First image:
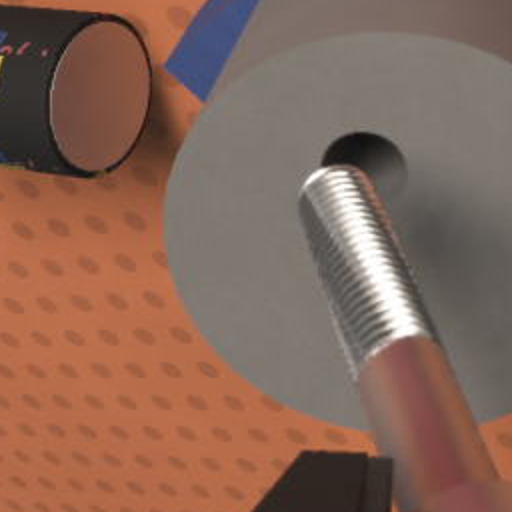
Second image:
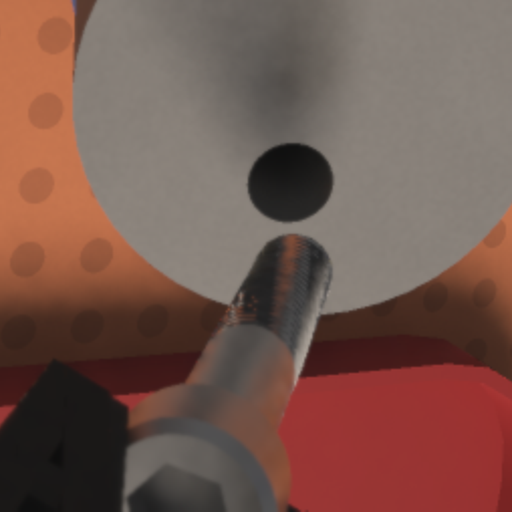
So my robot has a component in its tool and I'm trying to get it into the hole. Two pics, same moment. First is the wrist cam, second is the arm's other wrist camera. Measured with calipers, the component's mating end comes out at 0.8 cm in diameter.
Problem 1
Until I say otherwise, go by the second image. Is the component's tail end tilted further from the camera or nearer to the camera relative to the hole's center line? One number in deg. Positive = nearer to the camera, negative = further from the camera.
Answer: 16.3
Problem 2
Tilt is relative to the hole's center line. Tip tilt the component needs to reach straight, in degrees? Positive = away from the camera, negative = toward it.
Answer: -16.3°
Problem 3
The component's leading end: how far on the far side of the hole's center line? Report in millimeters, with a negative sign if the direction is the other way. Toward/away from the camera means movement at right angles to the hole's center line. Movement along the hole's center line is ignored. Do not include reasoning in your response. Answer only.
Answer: 3
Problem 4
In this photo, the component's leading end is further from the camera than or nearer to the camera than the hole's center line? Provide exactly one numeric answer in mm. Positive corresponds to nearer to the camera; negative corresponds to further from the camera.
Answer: -3
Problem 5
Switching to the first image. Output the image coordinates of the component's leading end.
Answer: (335, 197)
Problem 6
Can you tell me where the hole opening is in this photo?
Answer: (364, 170)
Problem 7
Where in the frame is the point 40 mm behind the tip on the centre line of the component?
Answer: (441, 477)
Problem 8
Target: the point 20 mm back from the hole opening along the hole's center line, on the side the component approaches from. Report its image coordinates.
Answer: (335, 275)
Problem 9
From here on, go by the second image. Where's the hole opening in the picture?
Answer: (290, 183)
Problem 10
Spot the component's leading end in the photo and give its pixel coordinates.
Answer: (294, 270)
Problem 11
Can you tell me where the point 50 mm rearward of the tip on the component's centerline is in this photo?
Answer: (192, 490)
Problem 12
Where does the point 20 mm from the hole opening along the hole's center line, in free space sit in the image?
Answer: (319, 274)
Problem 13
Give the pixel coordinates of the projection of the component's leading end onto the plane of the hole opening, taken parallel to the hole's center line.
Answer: (278, 215)
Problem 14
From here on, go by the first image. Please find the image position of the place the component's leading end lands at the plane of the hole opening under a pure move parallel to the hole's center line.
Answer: (353, 138)
